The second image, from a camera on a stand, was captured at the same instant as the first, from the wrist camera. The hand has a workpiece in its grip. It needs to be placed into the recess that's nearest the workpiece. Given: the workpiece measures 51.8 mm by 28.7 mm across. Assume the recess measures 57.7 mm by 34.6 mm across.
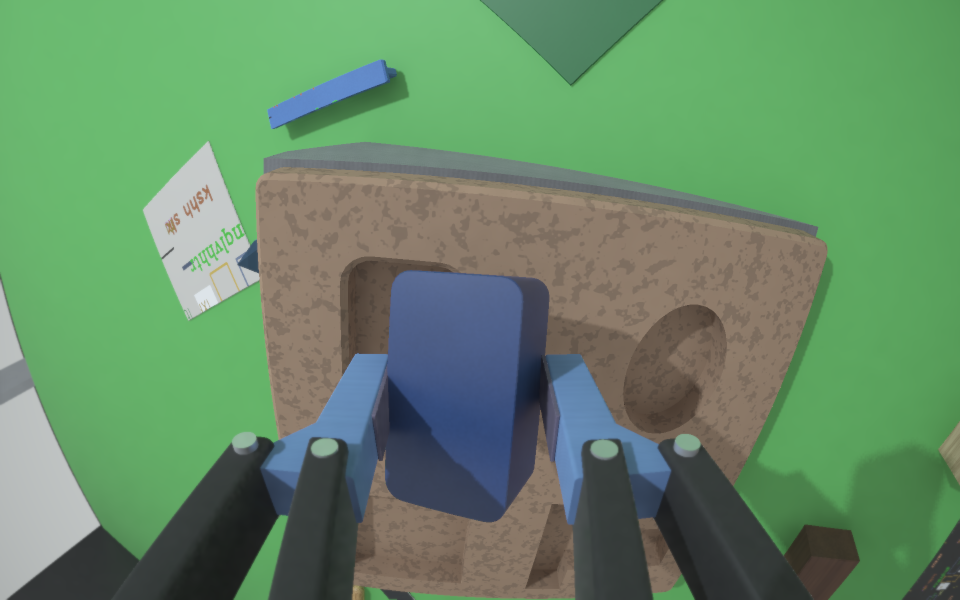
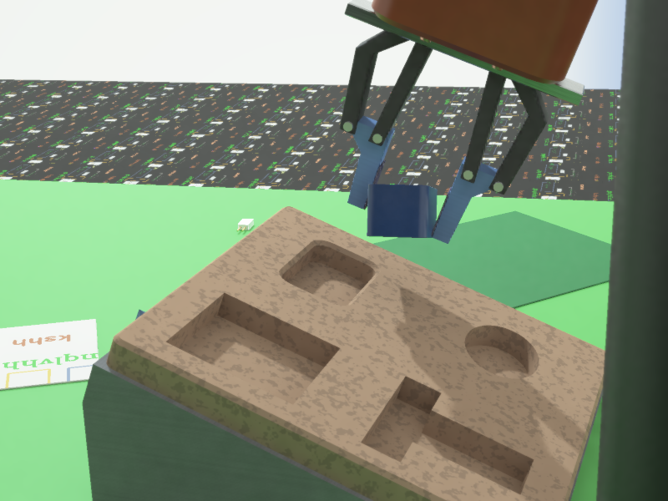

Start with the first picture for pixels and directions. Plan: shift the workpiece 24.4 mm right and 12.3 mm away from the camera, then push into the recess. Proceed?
Not yet. That move goes the wrong way. Tilt the workpiece's rear end 24° right and 18° away from the camera, pivoting on its leading end. Twist it 6° clockwise, as seen from its rear end. Move the workpiece 24.4 mm left and 12.3 mm away from the camera. Then push it straight in.
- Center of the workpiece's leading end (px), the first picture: (486, 378)
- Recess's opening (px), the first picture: (401, 353)
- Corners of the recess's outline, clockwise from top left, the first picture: (346, 260), (464, 271), (449, 430), (350, 419)
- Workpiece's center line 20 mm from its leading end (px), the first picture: (455, 396)
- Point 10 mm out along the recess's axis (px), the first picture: (396, 370)
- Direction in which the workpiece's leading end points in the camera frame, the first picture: [0.35, -0.02, 0.94]
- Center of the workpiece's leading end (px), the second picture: (402, 237)
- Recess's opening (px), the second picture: (331, 271)
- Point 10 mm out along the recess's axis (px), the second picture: (337, 253)
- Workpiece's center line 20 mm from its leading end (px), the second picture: (403, 196)
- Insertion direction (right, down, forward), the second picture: [-0.31, 0.86, 0.41]
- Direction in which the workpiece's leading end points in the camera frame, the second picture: [-0.03, 1.00, 0.02]
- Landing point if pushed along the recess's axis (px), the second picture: (383, 285)
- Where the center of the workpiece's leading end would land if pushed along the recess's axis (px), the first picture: (485, 329)

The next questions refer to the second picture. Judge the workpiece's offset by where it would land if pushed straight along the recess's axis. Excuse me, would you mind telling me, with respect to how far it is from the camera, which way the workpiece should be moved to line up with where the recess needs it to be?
Nearer the camera
